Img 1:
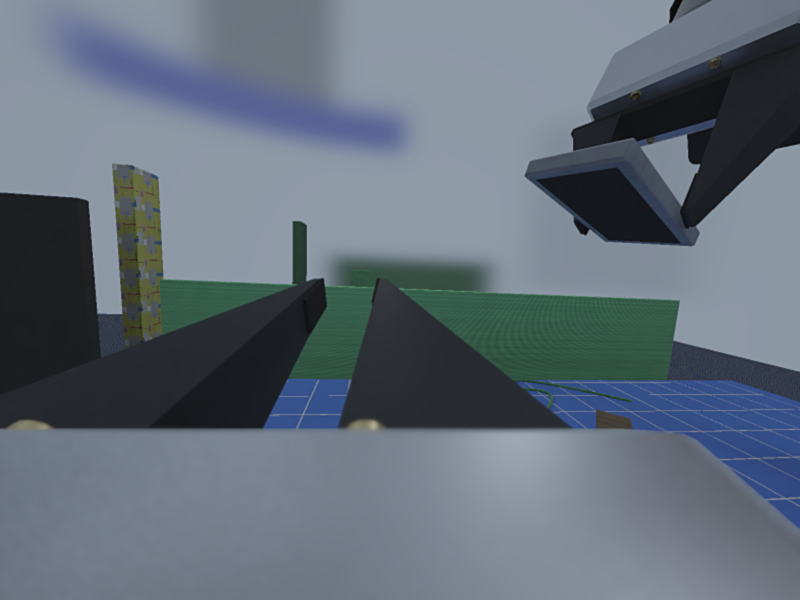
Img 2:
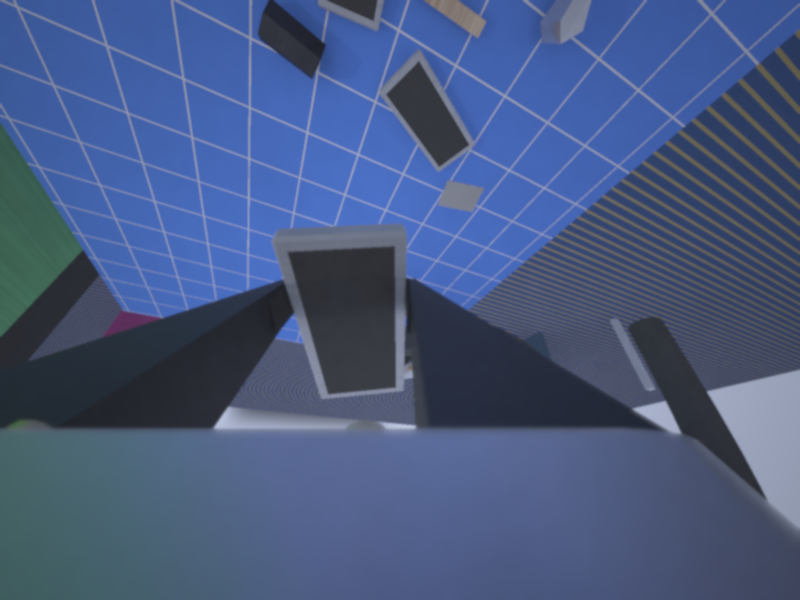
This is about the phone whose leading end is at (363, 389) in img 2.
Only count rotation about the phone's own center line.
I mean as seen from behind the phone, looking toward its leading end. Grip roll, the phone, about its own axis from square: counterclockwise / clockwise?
Counterclockwise
